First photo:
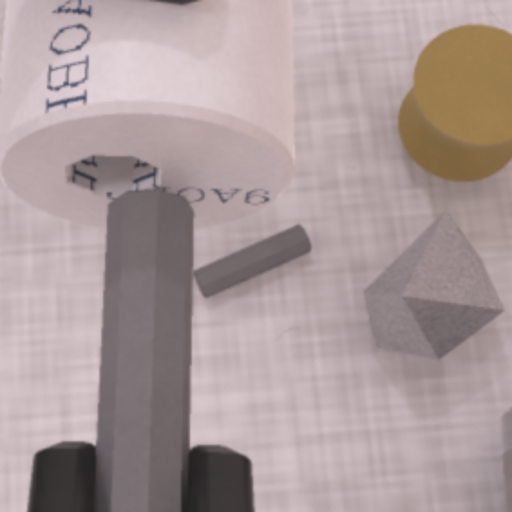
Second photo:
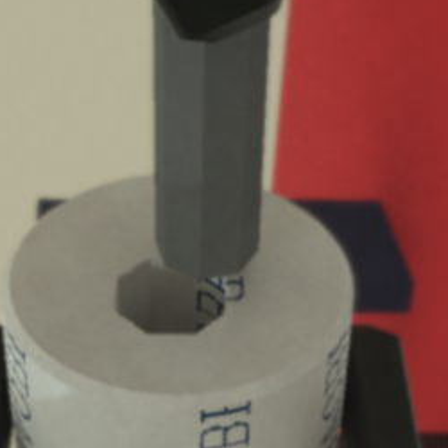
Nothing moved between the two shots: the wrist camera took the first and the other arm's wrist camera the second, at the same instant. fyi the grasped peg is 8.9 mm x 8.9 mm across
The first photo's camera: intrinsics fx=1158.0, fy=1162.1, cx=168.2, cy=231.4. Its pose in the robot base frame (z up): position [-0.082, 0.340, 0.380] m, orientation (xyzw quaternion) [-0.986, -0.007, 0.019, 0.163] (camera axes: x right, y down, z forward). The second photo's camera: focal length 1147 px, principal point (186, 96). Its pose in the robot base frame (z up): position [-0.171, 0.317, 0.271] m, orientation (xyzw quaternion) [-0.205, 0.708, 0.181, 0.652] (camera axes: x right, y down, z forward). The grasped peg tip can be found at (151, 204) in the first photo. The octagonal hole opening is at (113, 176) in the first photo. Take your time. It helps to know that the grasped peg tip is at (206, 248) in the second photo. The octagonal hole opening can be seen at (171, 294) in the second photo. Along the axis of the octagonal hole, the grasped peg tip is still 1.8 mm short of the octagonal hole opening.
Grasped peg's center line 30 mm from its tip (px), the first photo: (142, 479)
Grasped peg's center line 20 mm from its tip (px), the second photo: (210, 61)
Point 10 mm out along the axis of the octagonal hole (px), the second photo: (171, 205)
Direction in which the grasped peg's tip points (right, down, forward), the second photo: [-0.01, 0.85, 0.53]
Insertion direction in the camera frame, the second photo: [-0.01, 0.85, 0.53]
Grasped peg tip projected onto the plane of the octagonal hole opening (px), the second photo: (206, 264)
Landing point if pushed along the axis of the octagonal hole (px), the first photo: (151, 189)

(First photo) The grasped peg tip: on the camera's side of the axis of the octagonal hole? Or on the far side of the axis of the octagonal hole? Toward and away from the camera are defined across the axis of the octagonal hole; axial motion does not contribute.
Far side

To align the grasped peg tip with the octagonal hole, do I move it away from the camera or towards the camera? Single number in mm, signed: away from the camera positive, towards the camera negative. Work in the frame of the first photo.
-3.1

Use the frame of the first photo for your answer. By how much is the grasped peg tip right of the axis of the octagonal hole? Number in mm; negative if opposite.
4.2

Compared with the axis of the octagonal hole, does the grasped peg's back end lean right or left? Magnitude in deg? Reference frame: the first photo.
0°

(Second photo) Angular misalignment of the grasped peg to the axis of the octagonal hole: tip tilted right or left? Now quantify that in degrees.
0°
